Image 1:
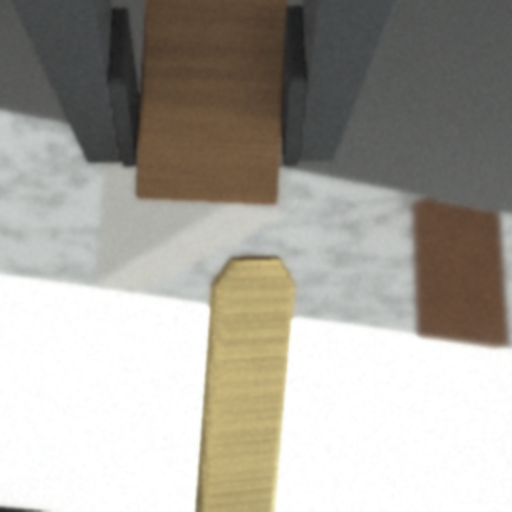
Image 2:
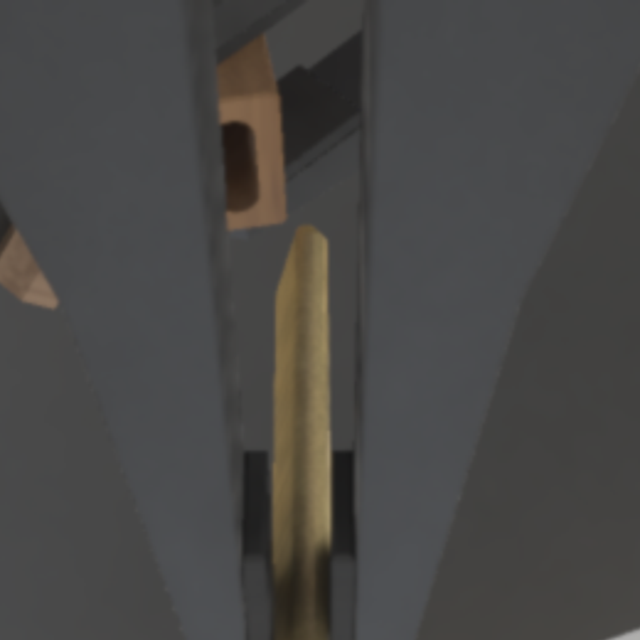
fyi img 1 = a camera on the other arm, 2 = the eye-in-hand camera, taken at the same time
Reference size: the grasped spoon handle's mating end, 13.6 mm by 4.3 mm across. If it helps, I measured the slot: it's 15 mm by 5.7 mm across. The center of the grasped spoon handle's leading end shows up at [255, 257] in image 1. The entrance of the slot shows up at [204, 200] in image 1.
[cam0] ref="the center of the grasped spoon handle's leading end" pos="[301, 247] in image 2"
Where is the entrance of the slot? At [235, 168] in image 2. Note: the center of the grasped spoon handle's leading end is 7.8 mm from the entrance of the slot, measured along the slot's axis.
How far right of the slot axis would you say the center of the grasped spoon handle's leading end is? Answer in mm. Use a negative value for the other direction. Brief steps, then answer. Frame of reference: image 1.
Leading end at [255, 257], slot at [204, 200]
Gap along the axis ≈ 7.8 mm
Pushed straight in, it lands at [258, 205]
Its miss has a component of 53.9 px right
Scale that way ≈ 6.57 px/mm
Offset = 53.9 / 6.57 = 8.2 mm
So: 8.2

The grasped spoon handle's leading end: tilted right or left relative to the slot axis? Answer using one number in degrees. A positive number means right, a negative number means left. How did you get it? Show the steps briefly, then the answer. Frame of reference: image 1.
Leading end at [255, 257]
30 mm back along its center line: [240, 447]
If it were straight, that would be at [245, 459]
The difference has a component of 4.9 px left
At about 6.63 px/mm, that's 4.9 / 6.63 = 0.7 mm
Its back end leans asin(0.7 / 30) = 1° that way, so its leading end points right
So: 1

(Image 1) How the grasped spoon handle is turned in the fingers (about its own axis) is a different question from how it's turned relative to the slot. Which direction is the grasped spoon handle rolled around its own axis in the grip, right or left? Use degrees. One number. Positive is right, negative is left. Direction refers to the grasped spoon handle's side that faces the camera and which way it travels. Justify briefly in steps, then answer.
Across its leading end, its midline runs from [230, 258] to [280, 256]
Square in the fingers, that would run from [228, 256] to [282, 258]
So it's rolled about 14° right
So: 14

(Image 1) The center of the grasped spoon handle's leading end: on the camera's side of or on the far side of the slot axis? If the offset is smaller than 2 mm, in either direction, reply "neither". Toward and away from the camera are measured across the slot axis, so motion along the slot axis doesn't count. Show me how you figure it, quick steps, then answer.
Image 1: leading end at [255, 257], slot at [204, 200]
Image 2: leading end at [301, 247], slot at [235, 168]
Let g be the gap along the axis, d the offset away from image 1's camera, and s the offset to the right in image 1
s ≈ 8.2 mm
In image 1 it looks 8.2 mm out along the axis: 1.0 g - 0.06 d = 8.2
In image 2 it looks 6.2 mm across the axis (right is positive): -1.0 d + 0.03 s = 6.2
Solving: g = 7.8 mm, d = -6.0 mm
So: camera's side

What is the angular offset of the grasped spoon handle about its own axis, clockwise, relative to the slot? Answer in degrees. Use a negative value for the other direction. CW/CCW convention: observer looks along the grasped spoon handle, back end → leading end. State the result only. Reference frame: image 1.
16

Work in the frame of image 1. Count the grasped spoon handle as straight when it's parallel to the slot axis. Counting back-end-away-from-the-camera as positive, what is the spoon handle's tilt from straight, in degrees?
9 degrees

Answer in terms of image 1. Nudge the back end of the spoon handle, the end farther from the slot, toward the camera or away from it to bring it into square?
Toward the camera
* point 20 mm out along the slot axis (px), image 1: [197, 329]
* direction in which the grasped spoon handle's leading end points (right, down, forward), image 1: [0.07, -0.99, -0.14]
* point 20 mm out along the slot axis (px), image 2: [258, 283]
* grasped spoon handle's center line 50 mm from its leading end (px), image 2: [300, 575]
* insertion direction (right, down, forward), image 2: [-0.17, -0.83, 0.53]
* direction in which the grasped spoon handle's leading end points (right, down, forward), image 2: [-0.01, -0.84, 0.54]
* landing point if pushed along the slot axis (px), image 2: [291, 205]

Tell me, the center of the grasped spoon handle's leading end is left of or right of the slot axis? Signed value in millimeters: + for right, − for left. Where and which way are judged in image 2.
6.0

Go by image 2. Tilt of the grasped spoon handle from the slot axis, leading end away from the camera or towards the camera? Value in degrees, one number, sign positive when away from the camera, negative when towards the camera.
1
